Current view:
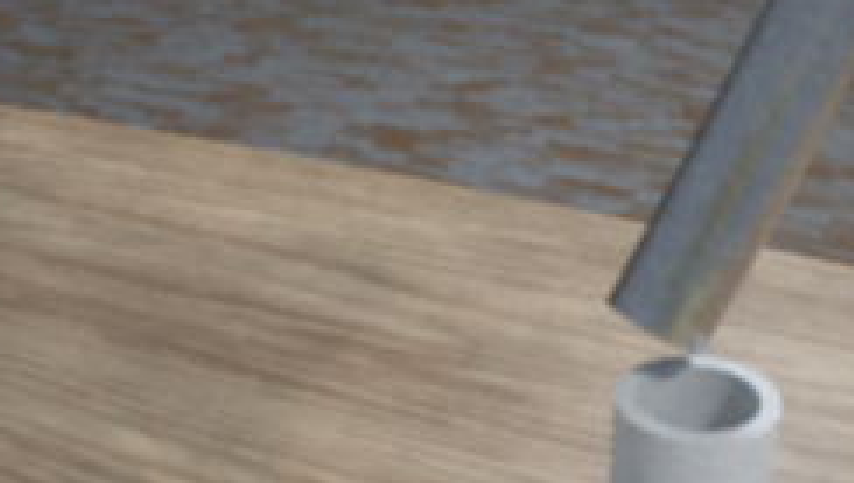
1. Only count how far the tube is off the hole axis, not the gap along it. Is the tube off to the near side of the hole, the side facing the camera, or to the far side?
far
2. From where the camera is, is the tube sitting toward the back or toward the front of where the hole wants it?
back
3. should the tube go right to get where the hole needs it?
yes
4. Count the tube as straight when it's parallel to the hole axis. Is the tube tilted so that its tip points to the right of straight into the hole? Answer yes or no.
no
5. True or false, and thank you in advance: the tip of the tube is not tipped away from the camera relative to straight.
True
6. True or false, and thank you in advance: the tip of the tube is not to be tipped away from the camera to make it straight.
False
